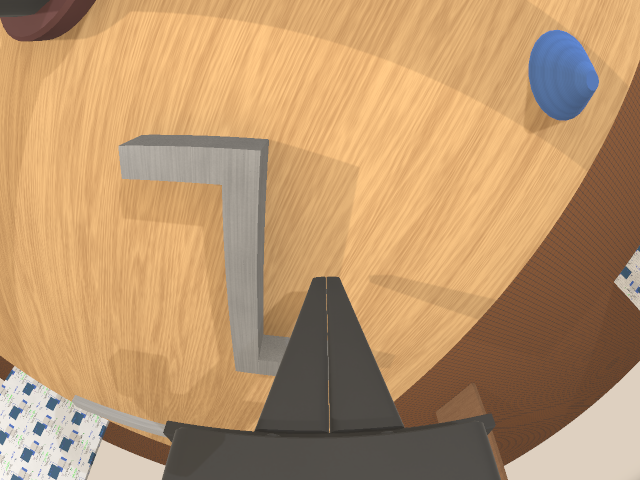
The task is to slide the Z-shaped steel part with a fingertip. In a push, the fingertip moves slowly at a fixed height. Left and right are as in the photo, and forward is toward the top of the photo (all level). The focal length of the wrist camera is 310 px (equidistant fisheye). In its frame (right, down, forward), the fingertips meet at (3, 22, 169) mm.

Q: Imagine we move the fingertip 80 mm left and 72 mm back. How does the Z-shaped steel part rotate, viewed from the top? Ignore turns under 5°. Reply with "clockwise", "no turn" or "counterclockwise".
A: clockwise
